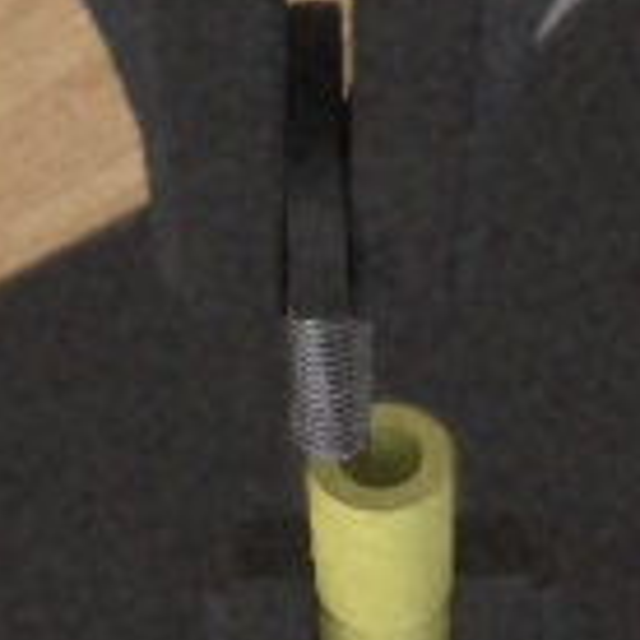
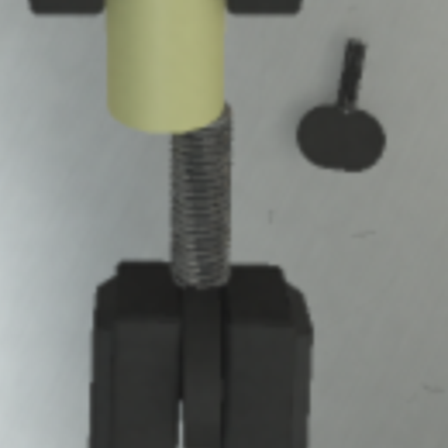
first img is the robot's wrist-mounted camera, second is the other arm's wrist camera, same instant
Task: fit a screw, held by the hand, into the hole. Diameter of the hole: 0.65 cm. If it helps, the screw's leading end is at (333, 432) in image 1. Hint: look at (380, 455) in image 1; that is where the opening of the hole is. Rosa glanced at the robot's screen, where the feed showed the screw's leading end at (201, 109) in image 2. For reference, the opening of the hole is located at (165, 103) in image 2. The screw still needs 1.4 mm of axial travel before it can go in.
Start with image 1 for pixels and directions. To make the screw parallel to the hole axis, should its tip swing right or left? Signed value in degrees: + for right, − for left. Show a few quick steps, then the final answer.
Tip at (333, 432)
30 mm back along its center line: (317, 120)
If it were straight, that would be at (317, 120)
The difference has a component of 0.0 px left
At about 15.18 px/mm, that's 0.0 / 15.18 = 0.0 mm
Its rear end leans asin(0.0 / 30) = 0° that way
So: 0
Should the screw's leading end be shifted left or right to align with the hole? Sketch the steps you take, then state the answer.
Tip at (333, 432), hole at (380, 455)
Gap along the axis ≈ 1.4 mm
Pushed straight in, it lands at (334, 444)
Its miss has a component of 45.7 px left
Scale that way ≈ 13.22 px/mm
Offset = 45.7 / 13.22 = 3.5 mm
So: right
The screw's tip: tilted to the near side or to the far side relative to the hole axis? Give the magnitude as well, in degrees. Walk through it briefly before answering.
If it were straight, the screw would be seen about 43° from end-on
It's seen about 43° from end-on
Its rear end leans 43 - 43 = 0°
So: 0°
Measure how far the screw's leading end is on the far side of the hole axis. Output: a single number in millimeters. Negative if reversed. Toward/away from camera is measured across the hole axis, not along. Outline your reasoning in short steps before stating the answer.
Image 1: tip at (333, 432), hole at (380, 455)
Image 2: tip at (201, 109), hole at (165, 103)
Let g be the gap along the axis, d the offset away from image 1's camera, and s the offset to the right in image 1
s ≈ -3.5 mm
In image 1 it looks 1.8 mm out along the axis: 0.67 g + 0.74 d + 0.01 s = 1.8
In image 2 it looks 0.6 mm out along the axis: 0.87 g - 0.5 d - 0.01 s = 0.6
Solving: g = 1.4 mm, d = 1.2 mm
So: +1.2
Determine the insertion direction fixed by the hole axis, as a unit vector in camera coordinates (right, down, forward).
[0.05, 0.78, 0.63]
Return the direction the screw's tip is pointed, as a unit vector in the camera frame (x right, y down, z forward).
[0.05, 0.78, 0.63]
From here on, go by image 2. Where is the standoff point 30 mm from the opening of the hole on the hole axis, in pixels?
(165, 361)
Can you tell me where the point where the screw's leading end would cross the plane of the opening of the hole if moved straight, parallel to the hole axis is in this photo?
(202, 96)
